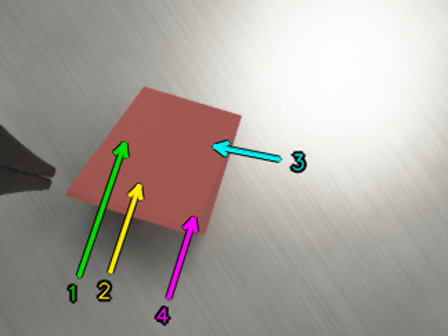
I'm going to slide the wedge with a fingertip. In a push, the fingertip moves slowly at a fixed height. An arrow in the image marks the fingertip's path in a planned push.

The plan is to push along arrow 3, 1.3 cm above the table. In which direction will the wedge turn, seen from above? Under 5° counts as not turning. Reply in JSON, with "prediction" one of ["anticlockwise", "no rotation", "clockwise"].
{"prediction": "anticlockwise"}
